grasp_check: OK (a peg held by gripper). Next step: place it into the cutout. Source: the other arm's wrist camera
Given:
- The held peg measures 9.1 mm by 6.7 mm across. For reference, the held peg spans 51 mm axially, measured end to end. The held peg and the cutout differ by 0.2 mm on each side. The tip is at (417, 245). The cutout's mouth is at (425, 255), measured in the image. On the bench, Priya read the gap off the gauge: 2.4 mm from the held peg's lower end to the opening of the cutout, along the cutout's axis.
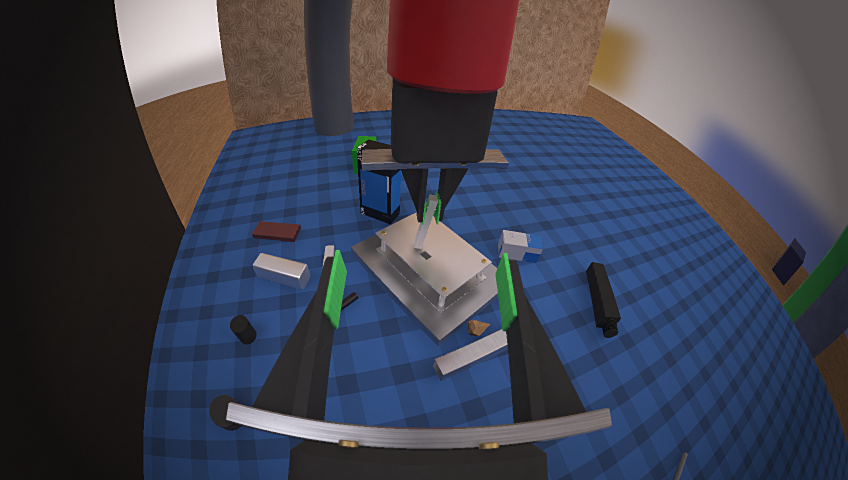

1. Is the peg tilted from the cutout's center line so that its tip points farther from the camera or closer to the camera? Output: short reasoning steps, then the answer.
If it were straight, the peg would be seen about 45° from end-on
It's seen about 51° from end-on
Its rear end leans 51 - 45 = 6° farther from the camera, so its tip points closer to the camera
Answer: Closer

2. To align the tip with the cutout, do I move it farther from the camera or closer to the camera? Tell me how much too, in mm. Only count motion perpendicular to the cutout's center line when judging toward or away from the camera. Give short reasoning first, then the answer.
Tip at (417, 245), cutout at (425, 255)
Gap along the axis ≈ 2.4 mm
Pushed straight in, it lands at (417, 247)
Its miss has a component of 7.2 px farther from the camera
Scale that way ≈ 0.81 px/mm
Offset = 7.2 / 0.81 = 8.9 mm
Answer: 8.9 mm closer

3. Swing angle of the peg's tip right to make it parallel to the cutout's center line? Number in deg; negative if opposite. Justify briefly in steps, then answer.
Tip at (417, 245)
50 mm back along its center line: (433, 199)
If it were straight, that would be at (421, 200)
The difference has a component of 11.4 px right
At about 1.25 px/mm, that's 11.4 / 1.25 = 9.1 mm
Its rear end leans asin(9.1 / 50) = 10° that way, so its tip points left
Answer: 10

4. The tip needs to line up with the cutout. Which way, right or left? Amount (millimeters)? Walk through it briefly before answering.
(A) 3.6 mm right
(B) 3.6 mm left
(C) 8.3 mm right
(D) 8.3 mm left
Tip at (417, 245), cutout at (425, 255)
Gap along the axis ≈ 2.4 mm
Pushed straight in, it lands at (417, 247)
Its miss has a component of 9.2 px left
Scale that way ≈ 1.11 px/mm
Offset = 9.2 / 1.11 = 8.3 mm
Answer: C
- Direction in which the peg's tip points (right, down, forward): [-0.27, 0.75, 0.61]
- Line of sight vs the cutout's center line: 43°
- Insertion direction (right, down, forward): [-0.08, 0.71, 0.70]
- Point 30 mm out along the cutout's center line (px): (428, 230)
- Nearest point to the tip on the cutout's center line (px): (426, 253)
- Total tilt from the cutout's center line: 12°
